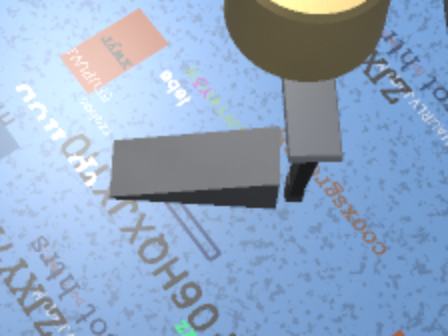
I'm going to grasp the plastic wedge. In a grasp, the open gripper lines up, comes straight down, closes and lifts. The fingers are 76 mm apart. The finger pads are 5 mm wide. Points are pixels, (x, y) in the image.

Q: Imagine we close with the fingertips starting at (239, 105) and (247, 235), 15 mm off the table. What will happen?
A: It's held firmly, and lifts cleanly.
